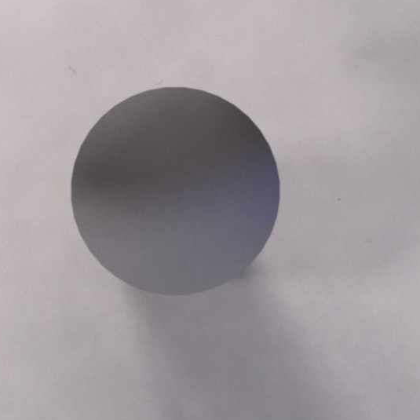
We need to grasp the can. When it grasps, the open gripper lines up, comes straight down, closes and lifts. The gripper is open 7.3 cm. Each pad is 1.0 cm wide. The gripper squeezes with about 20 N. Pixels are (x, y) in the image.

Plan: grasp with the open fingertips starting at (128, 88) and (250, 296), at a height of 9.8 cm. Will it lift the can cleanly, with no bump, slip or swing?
Yes
